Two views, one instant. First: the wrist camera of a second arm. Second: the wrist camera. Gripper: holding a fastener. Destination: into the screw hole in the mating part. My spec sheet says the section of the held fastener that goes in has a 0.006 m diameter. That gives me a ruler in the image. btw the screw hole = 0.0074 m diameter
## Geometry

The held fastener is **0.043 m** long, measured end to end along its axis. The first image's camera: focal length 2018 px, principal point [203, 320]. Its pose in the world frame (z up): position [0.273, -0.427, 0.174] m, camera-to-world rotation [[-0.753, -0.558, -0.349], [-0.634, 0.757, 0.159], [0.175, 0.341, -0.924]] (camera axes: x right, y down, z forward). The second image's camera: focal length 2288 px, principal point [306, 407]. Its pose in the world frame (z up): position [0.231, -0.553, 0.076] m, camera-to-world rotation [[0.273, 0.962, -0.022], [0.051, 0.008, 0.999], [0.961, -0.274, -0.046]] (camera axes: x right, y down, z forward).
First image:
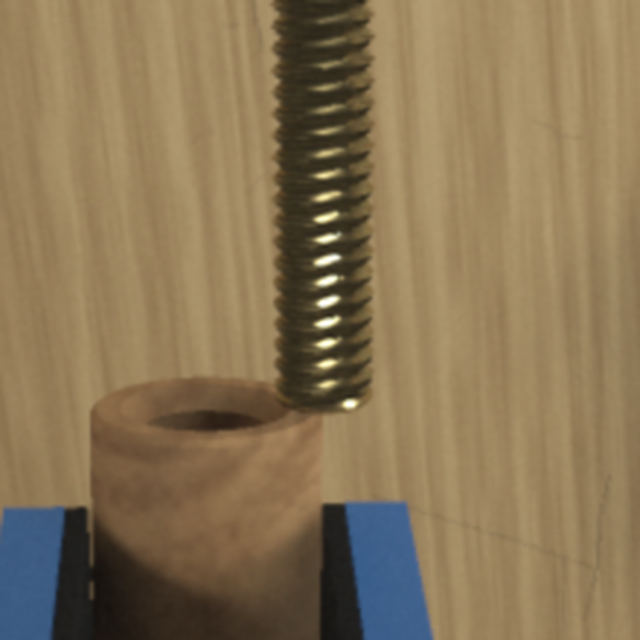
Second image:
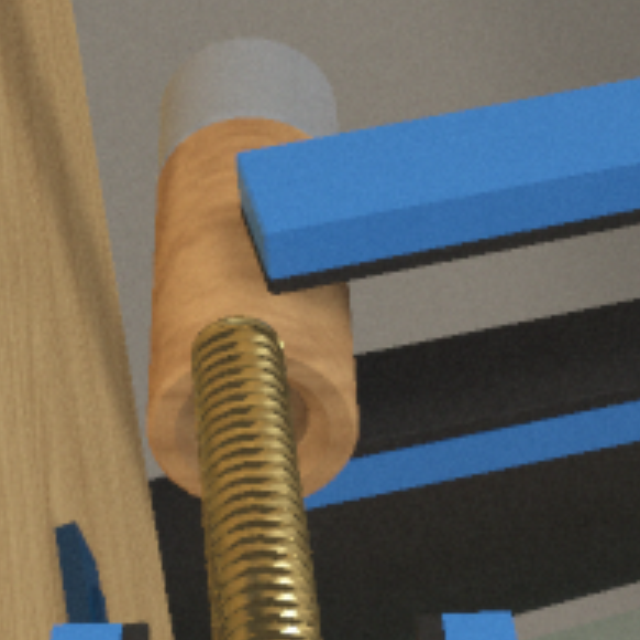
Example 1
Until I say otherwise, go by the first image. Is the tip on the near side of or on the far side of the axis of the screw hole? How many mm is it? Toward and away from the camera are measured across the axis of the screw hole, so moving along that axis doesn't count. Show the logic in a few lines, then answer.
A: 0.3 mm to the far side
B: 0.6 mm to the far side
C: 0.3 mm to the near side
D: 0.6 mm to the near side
The first image: tip at [323, 398], screw hole at [205, 406]
The second image: tip at [236, 350], screw hole at [252, 432]
Let g be the gap along the axis, d the offset away from the first image's camera, and s the offset to the right in the first image
s ≈ 7.0 mm
In the first image it looks 0.4 mm out along the axis: 0.96 g + 0.28 d - 0.01 s = 0.4
In the second image it looks -0.9 mm across the axis (right is positive): -1.0 d - 0.04 s = -0.9
Solving: g = 0.3 mm, d = 0.6 mm
Answer: B

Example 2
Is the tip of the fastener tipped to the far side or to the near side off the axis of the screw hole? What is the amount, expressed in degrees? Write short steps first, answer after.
If it were straight, the fastener would be seen about 74° from end-on
It's seen about 70° from end-on
Its back end leans 74 - 70 = 4° to the near side, so its tip points to the far side
Answer: far side, 4°

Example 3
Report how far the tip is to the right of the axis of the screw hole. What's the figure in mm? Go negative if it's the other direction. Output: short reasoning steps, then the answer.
Tip at [323, 398], screw hole at [205, 406]
Gap along the axis ≈ 0.3 mm
Pushed straight in, it lands at [323, 404]
Its miss has a component of 117.7 px right
Scale that way ≈ 16.85 px/mm
Offset = 117.7 / 16.85 = 7.0 mm
Answer: 7.0
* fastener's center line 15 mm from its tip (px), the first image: [322, 151]
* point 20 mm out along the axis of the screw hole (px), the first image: [205, 68]
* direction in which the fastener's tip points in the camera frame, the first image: [0.02, 0.95, 0.30]
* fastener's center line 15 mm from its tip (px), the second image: [253, 510]
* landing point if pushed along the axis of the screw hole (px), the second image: [236, 347]

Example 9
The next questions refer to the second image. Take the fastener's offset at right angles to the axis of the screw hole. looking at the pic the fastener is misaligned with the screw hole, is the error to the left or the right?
to the left

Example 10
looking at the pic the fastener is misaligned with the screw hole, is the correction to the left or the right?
to the right
